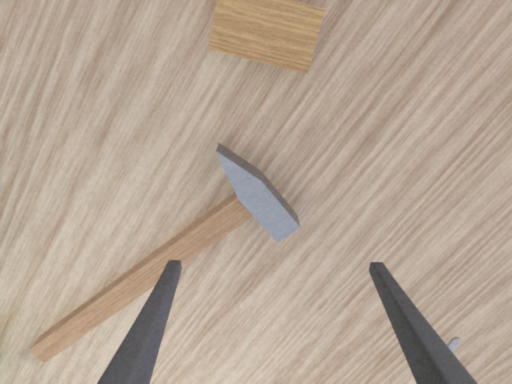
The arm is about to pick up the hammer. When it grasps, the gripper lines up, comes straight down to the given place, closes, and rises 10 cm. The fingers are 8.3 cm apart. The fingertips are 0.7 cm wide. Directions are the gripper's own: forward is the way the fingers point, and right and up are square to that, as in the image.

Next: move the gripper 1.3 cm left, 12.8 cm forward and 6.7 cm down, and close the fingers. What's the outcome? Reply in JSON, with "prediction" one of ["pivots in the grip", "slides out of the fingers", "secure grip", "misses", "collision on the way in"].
{"prediction": "collision on the way in"}
